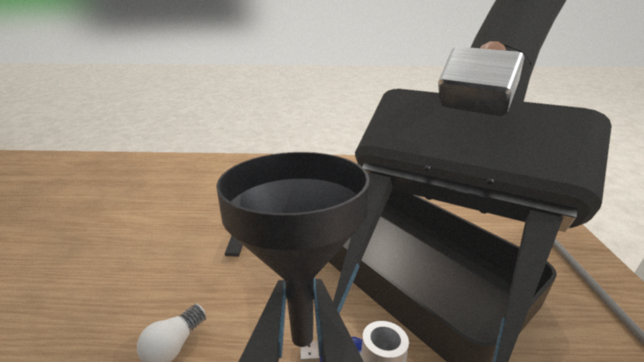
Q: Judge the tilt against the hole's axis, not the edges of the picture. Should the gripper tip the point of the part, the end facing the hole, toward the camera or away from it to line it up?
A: Toward the camera
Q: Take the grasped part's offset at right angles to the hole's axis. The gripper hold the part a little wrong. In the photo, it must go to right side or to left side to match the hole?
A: Right side
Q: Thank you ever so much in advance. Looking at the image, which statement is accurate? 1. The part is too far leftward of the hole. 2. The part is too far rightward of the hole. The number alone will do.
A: 1
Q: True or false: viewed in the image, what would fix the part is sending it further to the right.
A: True
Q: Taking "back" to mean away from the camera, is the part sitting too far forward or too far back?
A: too far forward
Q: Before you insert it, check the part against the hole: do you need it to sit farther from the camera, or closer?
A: Farther
